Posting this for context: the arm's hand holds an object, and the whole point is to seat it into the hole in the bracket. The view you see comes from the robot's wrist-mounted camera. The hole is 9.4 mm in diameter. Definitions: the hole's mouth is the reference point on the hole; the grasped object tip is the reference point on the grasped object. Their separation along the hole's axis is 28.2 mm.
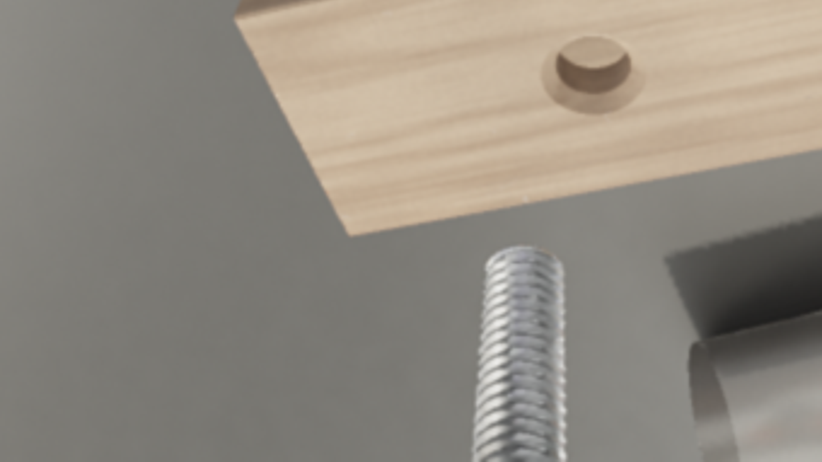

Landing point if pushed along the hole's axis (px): (536, 71)
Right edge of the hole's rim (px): (631, 76)
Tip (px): (524, 269)
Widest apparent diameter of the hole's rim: 77 px
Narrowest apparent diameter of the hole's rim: 58 px
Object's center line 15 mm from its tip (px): (519, 416)
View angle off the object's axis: 52°
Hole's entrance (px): (593, 75)
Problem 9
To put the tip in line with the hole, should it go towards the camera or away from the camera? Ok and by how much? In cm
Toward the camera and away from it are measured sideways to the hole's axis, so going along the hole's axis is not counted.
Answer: Away, 0.03 cm
